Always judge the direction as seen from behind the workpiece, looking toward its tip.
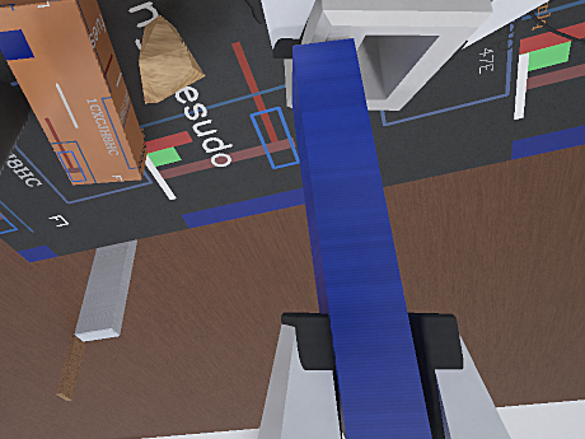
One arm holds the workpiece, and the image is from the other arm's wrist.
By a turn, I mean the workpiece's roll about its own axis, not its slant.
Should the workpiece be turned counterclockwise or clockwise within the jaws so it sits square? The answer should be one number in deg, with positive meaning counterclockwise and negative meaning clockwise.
-9
